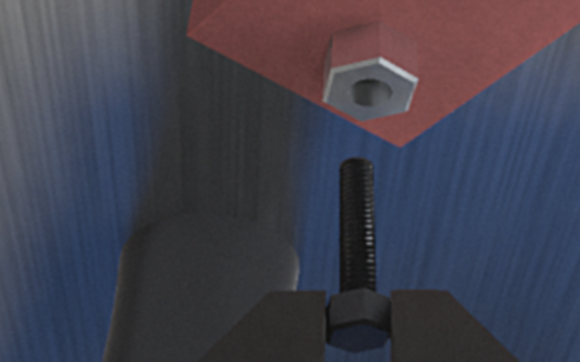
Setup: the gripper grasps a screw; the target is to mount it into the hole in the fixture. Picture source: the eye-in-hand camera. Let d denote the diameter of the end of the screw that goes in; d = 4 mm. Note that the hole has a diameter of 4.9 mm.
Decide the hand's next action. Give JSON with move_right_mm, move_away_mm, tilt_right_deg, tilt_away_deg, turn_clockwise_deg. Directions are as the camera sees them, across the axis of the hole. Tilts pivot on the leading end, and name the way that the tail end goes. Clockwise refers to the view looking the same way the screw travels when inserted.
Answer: {"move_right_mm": 1.5, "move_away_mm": -7.5, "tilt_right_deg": -2, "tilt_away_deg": -2, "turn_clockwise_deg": 0}
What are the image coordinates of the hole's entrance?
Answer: x=370, y=93
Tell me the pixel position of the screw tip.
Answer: x=356, y=165
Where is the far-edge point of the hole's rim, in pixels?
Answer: x=369, y=106
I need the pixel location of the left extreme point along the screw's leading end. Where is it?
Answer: x=338, y=166
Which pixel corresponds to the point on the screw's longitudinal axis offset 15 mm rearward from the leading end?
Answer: x=358, y=295
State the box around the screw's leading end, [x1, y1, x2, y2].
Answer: [338, 155, 373, 175]
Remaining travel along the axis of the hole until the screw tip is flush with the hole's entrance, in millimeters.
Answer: 4 mm
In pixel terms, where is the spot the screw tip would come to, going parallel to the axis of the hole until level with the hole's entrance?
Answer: x=356, y=133
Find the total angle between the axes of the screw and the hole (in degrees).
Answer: 2 degrees
